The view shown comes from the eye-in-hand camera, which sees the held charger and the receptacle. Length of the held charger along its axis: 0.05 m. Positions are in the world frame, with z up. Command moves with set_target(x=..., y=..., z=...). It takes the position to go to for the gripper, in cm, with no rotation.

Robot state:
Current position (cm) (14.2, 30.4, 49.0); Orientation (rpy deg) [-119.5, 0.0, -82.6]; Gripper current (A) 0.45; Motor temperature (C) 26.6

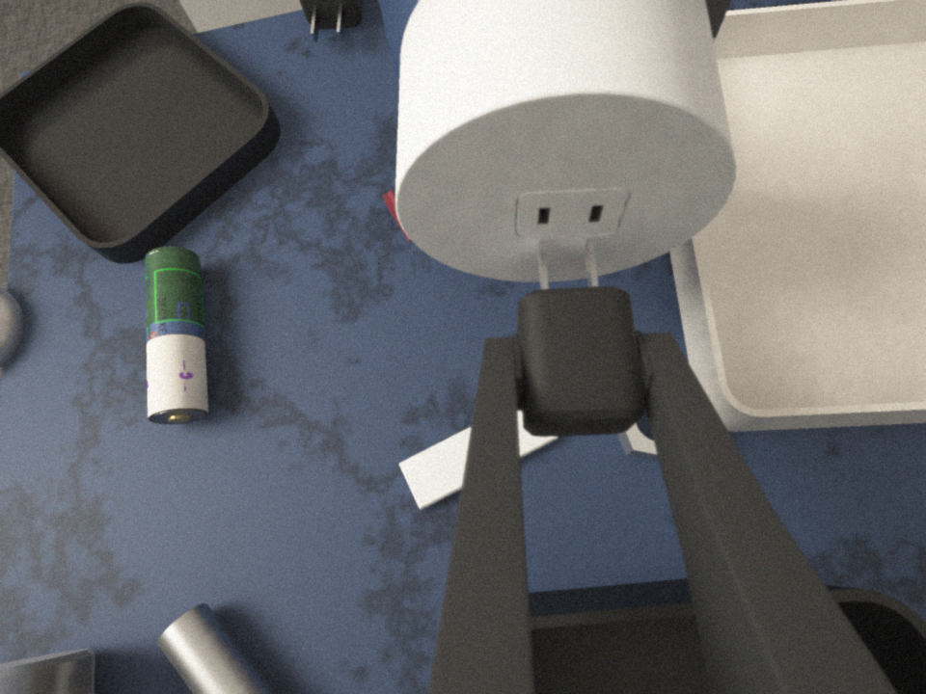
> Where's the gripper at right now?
(14.2, 30.4, 49.0)

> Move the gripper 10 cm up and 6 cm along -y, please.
set_target(x=14.2, y=24.4, z=59.0)
